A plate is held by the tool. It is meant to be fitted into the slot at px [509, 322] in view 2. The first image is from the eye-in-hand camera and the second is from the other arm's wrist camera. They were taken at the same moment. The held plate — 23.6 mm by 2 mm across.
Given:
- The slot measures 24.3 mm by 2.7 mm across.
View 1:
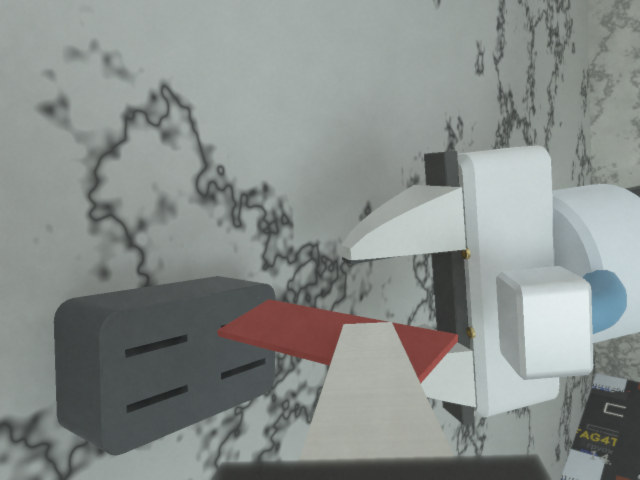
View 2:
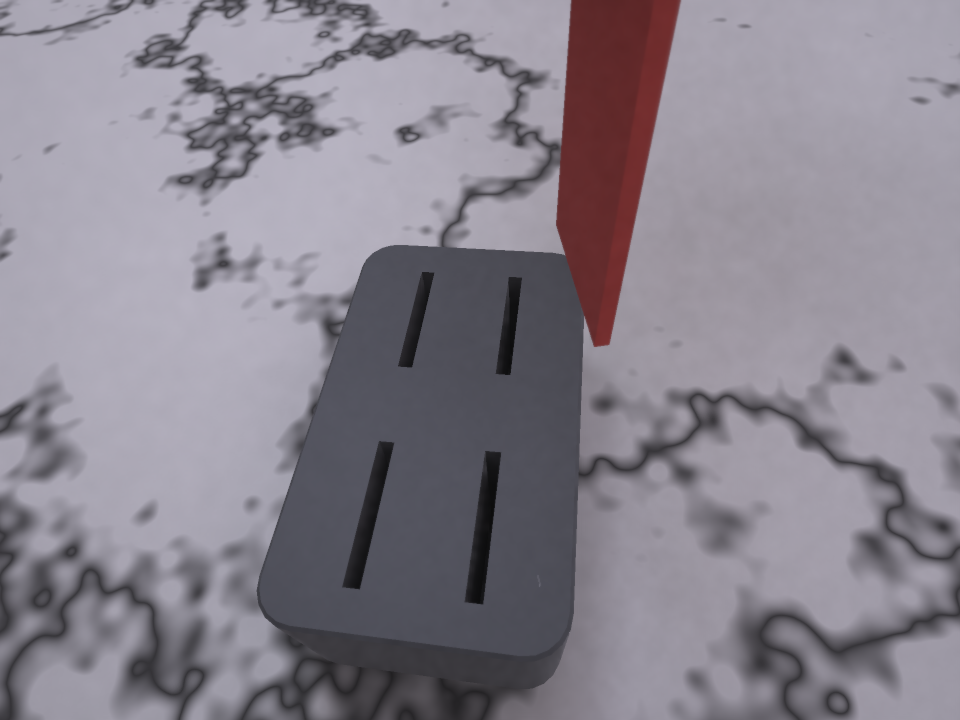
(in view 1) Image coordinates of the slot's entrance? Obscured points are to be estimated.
(157, 345)
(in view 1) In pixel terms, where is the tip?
(244, 316)
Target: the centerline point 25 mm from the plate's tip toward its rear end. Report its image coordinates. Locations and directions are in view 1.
(303, 330)
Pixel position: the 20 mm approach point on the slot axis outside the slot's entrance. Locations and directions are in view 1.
(196, 357)
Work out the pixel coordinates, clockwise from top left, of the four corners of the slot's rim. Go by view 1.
(125, 349), (187, 334), (187, 341), (125, 358)
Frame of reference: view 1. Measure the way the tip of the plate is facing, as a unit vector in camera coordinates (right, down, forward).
[-0.79, -0.07, 0.61]
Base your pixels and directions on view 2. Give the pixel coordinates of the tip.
(580, 281)
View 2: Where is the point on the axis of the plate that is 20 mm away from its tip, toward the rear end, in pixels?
(595, 159)
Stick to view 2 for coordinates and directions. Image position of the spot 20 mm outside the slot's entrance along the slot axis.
(508, 247)
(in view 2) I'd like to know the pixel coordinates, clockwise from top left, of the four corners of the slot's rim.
(508, 276), (522, 277), (510, 375), (495, 374)
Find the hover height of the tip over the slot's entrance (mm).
27.3
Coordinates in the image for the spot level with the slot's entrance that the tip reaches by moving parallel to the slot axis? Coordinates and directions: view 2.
(567, 386)
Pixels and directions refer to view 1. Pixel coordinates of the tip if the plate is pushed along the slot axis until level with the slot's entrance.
(190, 304)
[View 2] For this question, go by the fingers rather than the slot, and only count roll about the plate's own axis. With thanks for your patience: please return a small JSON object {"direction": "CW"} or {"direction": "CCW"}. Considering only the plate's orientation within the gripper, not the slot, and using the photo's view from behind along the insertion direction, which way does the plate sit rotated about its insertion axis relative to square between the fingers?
{"direction": "CCW"}
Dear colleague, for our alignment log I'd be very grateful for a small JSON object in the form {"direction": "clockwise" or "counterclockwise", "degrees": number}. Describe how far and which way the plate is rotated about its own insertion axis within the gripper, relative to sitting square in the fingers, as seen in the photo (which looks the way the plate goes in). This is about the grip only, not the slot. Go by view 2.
{"direction": "counterclockwise", "degrees": 7}
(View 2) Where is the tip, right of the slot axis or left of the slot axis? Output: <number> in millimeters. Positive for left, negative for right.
-11.2
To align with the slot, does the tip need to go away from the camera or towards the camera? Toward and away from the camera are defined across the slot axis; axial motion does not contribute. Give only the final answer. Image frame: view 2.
Away
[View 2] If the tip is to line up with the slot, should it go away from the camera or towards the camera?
Away
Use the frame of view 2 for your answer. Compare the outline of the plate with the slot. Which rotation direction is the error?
Counterclockwise
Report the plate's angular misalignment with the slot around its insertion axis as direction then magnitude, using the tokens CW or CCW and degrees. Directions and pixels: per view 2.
CCW 15
